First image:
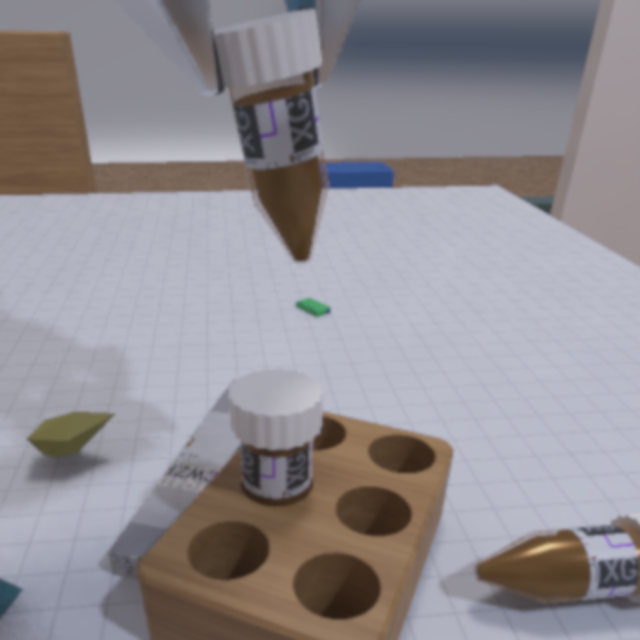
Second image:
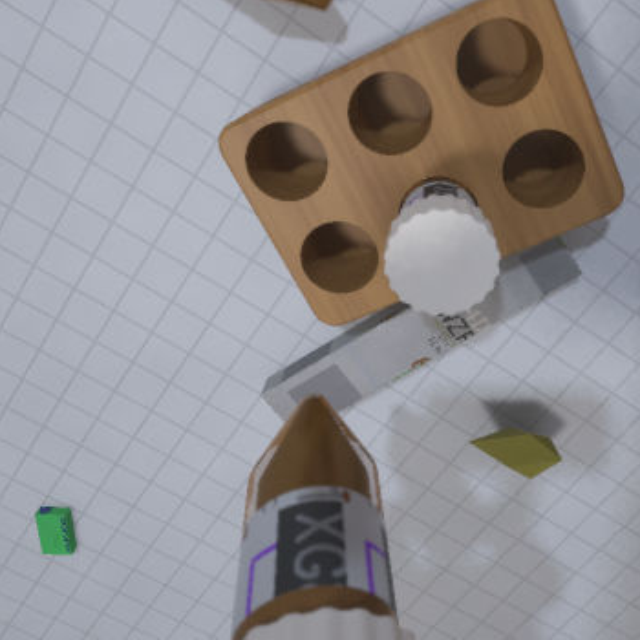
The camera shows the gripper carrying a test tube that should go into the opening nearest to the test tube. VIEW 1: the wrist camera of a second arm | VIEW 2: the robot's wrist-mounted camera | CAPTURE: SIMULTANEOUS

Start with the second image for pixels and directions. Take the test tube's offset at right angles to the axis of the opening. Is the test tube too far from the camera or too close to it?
Too far from the camera, by 4.1 mm.

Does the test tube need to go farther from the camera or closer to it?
Closer to the camera, by 4.1 mm.

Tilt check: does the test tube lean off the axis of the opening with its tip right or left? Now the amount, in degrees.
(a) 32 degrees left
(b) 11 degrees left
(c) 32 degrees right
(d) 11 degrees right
b

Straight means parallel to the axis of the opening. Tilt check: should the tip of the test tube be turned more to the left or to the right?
right

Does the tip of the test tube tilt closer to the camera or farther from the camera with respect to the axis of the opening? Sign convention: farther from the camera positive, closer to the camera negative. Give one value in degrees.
-1

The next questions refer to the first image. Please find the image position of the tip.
(302,260)

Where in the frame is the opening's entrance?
(314,432)

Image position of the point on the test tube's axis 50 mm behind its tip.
(276,113)

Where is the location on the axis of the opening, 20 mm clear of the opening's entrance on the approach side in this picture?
(315,392)

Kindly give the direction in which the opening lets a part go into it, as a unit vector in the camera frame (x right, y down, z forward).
[-0.01, 0.82, 0.57]

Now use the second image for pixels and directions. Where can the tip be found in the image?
(313,404)

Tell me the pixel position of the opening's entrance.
(339,258)

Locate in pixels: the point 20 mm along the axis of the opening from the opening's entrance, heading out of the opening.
(331,282)

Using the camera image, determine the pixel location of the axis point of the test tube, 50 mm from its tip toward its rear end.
(315,608)

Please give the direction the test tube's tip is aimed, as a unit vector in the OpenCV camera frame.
[-0.17, -0.38, 0.91]

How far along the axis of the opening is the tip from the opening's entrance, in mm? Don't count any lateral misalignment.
76.2 mm

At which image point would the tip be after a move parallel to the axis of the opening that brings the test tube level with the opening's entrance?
(350,271)

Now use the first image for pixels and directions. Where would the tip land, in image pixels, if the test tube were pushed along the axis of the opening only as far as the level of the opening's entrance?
(300,429)

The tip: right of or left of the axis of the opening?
left

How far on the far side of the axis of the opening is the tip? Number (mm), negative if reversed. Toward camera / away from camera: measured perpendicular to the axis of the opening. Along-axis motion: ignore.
1.5

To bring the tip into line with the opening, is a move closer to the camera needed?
yes
